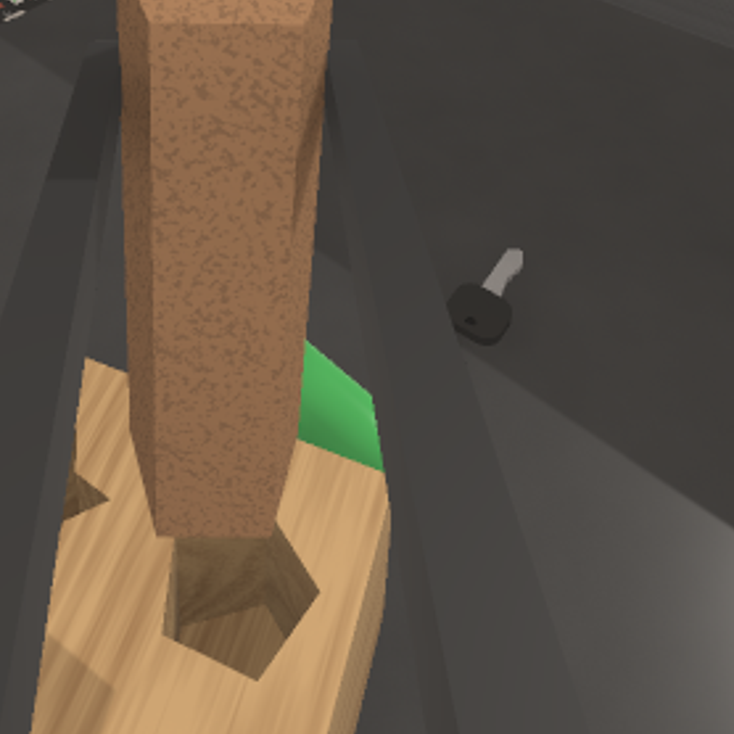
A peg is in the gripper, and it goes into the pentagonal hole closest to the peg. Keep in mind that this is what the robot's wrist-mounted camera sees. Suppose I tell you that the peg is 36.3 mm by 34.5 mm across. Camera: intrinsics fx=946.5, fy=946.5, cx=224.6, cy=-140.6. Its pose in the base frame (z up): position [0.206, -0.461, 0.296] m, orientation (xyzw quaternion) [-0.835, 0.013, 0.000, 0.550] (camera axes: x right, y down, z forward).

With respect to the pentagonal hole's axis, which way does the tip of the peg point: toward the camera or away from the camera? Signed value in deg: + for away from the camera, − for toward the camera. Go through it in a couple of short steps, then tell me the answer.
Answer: If it were straight, the peg would be seen about 34° from end-on
It's seen about 34° from end-on
Its upper end leans 34 - 34 = 0°
Answer: 0

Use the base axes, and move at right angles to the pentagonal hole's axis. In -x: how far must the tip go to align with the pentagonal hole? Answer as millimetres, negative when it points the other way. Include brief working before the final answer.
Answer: Move right ≈ 4.3 mm, along [1.00, 0.00, 0.00]
Move away from the camera ≈ 0.6 mm, along [0.00, 1.00, 0.00]
x: 4.3 × 1.0 + 0.6 × 0.0 = 4.3 mm
Answer: -4.3

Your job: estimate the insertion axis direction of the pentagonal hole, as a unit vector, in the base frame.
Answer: [0.00, 0.00, -1.00]

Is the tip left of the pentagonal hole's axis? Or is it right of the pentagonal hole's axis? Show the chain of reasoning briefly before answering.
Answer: Tip at [214, 459], pentagonal hole at [236, 584]
Gap along the axis ≈ 43.9 mm
Pushed straight in, it lands at [217, 587]
Its miss has a component of 18.6 px left
Scale that way ≈ 4.37 px/mm
Offset = 18.6 / 4.37 = 4.3 mm
Answer: left

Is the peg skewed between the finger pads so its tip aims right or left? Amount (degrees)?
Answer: 2° left

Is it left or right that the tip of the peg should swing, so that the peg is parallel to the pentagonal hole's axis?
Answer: right

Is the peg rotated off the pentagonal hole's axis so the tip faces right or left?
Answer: left

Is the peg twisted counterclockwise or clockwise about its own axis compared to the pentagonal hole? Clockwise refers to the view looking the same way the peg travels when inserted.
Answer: counterclockwise

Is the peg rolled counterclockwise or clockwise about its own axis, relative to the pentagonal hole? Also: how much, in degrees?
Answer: 23° counterclockwise

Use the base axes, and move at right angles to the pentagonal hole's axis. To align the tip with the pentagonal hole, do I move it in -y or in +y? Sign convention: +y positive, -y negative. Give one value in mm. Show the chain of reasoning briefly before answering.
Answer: Move right ≈ 4.3 mm, along [1.00, 0.00, 0.00]
Move away from the camera ≈ 0.6 mm, along [0.00, 1.00, 0.00]
y: 4.3 × 0.0 + 0.6 × 1.0 = 0.6 mm
Answer: +0.6

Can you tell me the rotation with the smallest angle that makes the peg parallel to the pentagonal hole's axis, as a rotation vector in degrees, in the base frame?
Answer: [-1, -2, 0]
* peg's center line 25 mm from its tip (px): [216, 377]
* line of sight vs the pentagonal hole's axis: 29°
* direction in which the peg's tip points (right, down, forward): [-0.02, 0.91, 0.41]
